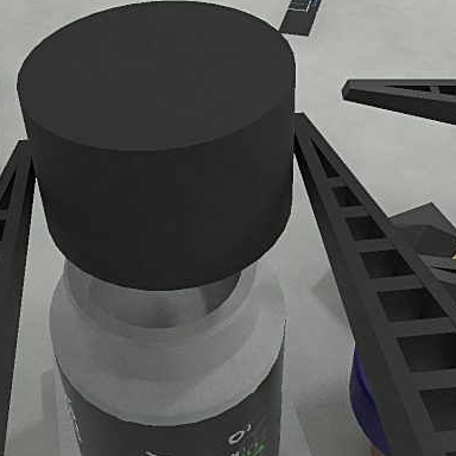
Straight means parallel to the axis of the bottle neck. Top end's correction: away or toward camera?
toward
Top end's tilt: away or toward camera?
away
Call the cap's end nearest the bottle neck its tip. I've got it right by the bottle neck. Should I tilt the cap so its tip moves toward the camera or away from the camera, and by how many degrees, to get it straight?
Tip away from the camera, 3°
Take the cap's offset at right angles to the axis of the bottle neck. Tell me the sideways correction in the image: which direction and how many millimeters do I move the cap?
Left, 2.6 mm
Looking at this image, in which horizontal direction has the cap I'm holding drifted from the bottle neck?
To the right.
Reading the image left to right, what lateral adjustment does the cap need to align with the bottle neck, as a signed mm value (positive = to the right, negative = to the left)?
-2.6 mm
